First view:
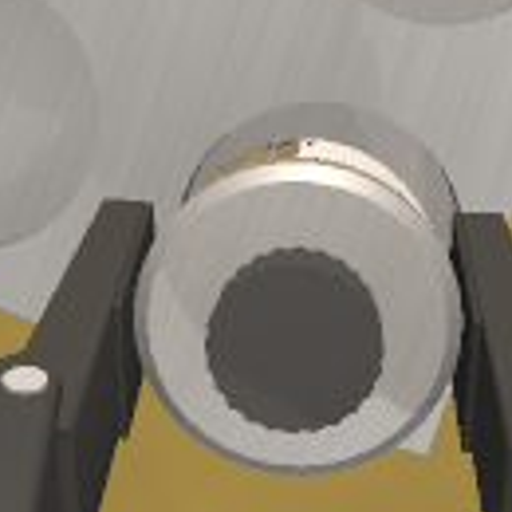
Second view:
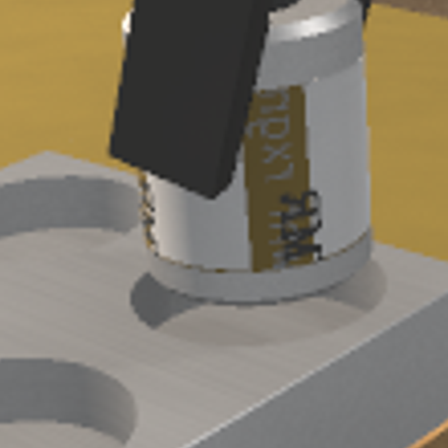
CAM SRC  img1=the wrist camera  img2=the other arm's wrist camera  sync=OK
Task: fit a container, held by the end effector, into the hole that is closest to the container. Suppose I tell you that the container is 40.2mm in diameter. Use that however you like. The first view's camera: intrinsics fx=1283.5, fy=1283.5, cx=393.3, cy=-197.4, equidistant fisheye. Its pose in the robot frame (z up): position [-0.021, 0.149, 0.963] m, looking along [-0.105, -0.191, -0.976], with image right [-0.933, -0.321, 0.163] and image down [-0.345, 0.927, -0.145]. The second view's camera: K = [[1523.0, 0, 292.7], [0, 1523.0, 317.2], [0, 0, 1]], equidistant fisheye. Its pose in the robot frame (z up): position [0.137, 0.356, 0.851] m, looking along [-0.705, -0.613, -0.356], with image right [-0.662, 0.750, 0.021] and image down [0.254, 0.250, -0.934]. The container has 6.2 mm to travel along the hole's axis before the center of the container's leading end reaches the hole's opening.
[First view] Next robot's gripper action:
It's lined up and straight, so push it straight in.
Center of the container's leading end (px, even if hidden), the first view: (305,261)
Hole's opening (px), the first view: (319,244)
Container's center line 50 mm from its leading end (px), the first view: (296,331)
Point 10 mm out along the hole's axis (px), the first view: (319,254)
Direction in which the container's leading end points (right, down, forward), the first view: [-0.05, 0.19, 0.98]
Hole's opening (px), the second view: (258,287)
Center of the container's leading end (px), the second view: (260,262)
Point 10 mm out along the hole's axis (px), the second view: (254,236)
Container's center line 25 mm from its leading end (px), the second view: (250,129)
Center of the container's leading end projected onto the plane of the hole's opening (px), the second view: (262,293)
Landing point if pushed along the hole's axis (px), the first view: (305,254)

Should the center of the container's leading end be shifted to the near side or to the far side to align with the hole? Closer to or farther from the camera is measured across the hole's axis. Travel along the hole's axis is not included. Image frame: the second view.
Far side
